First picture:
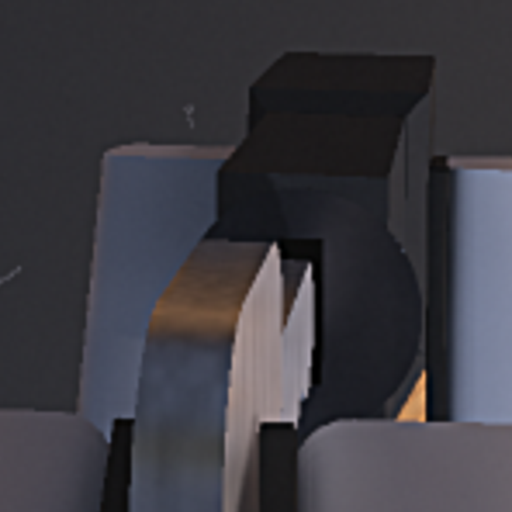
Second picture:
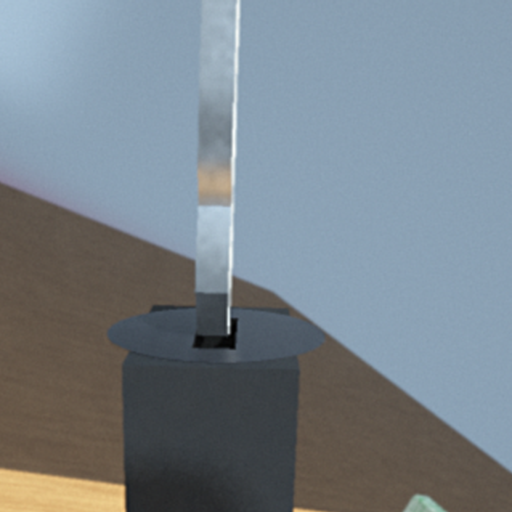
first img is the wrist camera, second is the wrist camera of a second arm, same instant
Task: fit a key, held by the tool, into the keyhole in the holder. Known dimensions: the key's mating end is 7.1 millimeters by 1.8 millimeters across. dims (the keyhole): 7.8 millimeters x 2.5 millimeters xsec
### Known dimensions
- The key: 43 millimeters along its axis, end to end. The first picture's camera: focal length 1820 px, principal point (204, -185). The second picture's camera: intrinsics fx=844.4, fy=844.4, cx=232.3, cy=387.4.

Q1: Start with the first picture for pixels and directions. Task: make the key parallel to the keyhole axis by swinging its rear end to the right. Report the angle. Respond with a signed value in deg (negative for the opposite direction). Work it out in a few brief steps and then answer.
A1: Tip at (296, 315)
20 mm back along its center line: (256, 426)
If it were straight, that would be at (252, 426)
The difference has a component of 4.3 px to the right
At about 23.23 px/mm, that's 4.3 / 23.23 = 0.2 mm
Its rear end leans asin(0.2 / 20) = 1° that way, so its tip points to the left
=> -1
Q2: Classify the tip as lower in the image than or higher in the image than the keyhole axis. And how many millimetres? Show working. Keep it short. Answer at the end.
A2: Tip at (296, 315), keyhole at (300, 311)
Gap along the axis ≈ 0.2 mm
Pushed straight in, it lands at (296, 314)
Its miss has a component of 3.5 px toward the bottom of the picture
Scale that way ≈ 18.76 px/mm
Offset = 3.5 / 18.76 = 0.2 mm
=> Lower, 0.2 mm
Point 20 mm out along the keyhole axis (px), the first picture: (256, 420)
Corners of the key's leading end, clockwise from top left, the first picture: (279, 294), (313, 296), (313, 336), (279, 334)
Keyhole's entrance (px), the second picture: (216, 332)
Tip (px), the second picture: (213, 330)
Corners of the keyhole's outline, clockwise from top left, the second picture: (199, 317), (238, 318), (235, 350), (191, 349)
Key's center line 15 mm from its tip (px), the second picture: (219, 64)
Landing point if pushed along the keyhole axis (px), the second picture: (213, 333)
